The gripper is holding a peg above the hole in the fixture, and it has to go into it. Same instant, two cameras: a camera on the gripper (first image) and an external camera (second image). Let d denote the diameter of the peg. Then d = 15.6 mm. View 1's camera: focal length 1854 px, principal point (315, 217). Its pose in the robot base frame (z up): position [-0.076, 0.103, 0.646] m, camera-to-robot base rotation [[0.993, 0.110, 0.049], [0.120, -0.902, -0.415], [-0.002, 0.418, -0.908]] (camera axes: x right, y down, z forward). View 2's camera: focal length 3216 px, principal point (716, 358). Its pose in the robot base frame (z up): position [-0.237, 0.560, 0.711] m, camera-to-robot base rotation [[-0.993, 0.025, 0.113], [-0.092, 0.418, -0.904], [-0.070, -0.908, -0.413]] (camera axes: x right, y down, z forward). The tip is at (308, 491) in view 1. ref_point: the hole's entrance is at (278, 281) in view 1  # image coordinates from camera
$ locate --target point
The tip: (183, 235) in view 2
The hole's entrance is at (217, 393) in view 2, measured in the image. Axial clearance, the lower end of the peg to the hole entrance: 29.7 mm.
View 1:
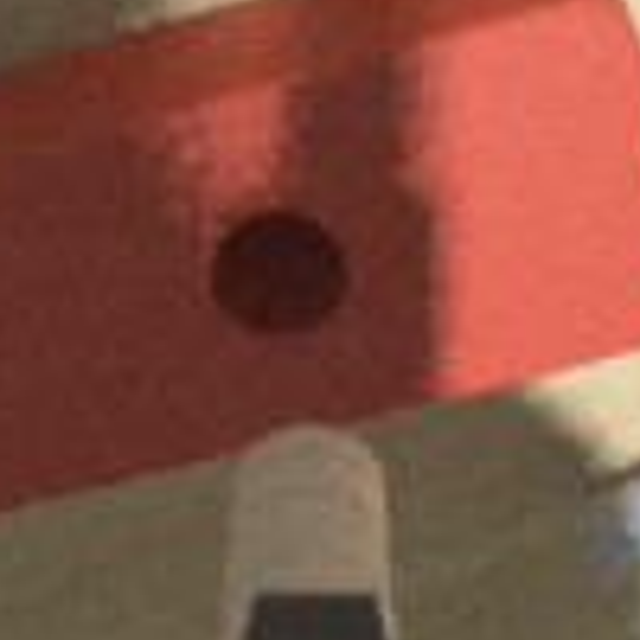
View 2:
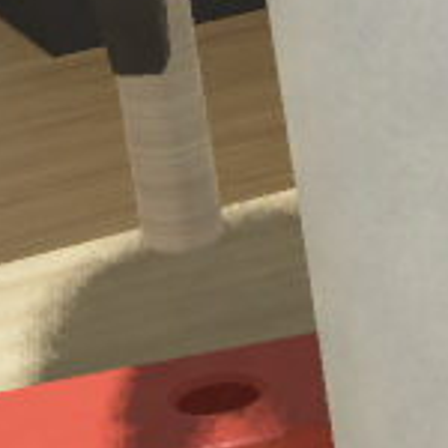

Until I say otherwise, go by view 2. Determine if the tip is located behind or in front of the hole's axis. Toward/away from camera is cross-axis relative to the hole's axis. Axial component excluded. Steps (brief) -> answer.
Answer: View 2: tip at (183, 235), hole at (217, 393)
View 1: tip at (308, 491), hole at (278, 281)
Let g be the gap along the axis, d the offset away from view 2's camera, and s the offset to the right in view 2
s ≈ -2.0 mm
In view 2 it looks 31.2 mm out along the axis: 0.91 g + 0.41 d = 31.2
In view 1 it looks 21.7 mm out along the axis: 0.45 g + 0.87 d + 0.2 s = 21.7
Solving: g = 29.8 mm, d = 10.0 mm
Answer: behind
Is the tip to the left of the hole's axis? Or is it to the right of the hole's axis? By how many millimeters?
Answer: left, 2.0 mm
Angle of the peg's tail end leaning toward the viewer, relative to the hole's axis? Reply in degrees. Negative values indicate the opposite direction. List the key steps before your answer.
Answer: Tip at (183, 235)
30 mm back along its center line: (160, 91)
If it were straight, that would be at (161, 89)
The difference has a component of 1.5 px toward the viewer
At about 1.7 px/mm, that's 1.5 / 1.7 = 0.9 mm
Its tail end leans asin(0.9 / 30) = 2° that way, so its tip points away from the viewer
Answer: 2
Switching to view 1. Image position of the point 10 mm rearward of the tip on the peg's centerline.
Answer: (308, 544)
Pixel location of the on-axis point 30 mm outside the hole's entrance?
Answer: (272, 413)
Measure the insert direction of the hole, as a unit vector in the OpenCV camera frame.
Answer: [0.00, -0.42, 0.91]
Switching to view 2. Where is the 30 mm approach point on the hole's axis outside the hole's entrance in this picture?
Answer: (196, 251)
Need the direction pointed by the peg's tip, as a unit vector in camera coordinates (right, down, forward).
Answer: [0.07, 0.89, 0.44]
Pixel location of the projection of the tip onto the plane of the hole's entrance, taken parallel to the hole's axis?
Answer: (204, 374)
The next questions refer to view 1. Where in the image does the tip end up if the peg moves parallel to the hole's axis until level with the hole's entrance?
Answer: (310, 353)
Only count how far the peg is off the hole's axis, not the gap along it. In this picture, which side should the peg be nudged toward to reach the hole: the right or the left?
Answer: It should be nudged toward the left.
